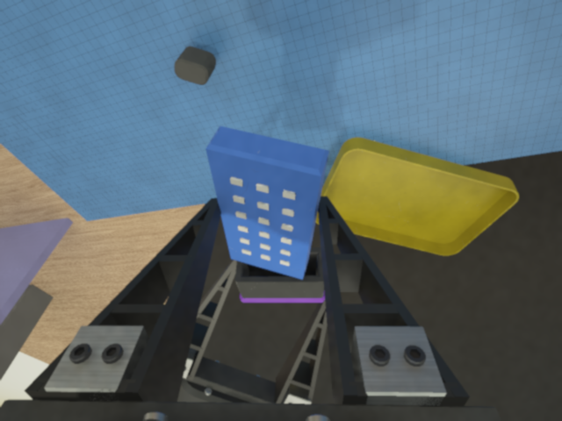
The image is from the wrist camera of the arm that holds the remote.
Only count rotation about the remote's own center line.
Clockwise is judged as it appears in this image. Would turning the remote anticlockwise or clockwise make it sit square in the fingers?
anticlockwise
